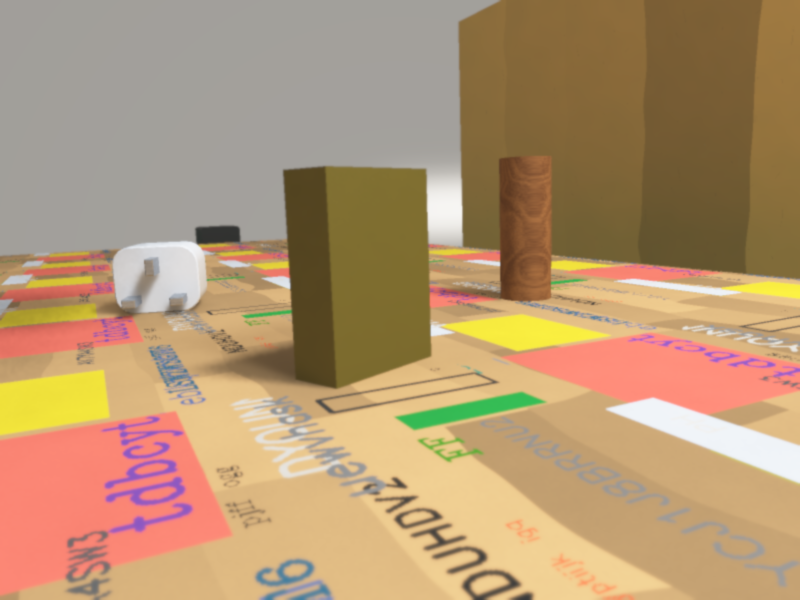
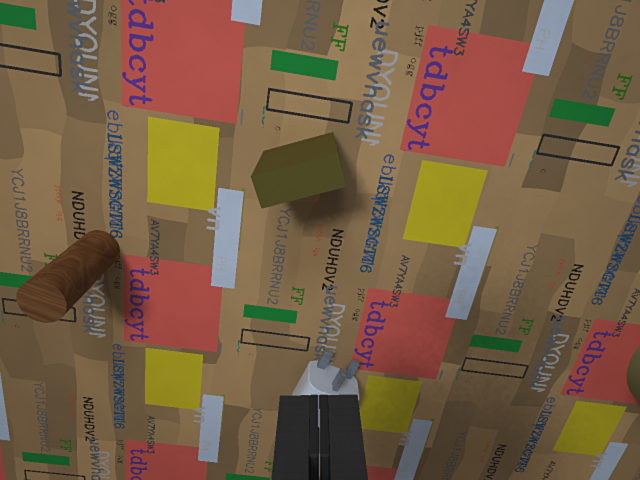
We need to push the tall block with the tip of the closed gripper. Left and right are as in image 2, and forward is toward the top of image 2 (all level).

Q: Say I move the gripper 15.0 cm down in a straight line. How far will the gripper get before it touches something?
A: All the way
